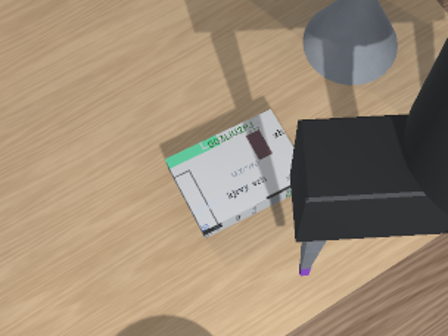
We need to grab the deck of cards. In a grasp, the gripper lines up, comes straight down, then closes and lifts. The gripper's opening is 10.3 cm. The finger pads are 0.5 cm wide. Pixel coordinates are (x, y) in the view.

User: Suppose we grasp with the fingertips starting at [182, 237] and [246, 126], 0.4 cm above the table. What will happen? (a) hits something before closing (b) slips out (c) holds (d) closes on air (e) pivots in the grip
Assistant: a
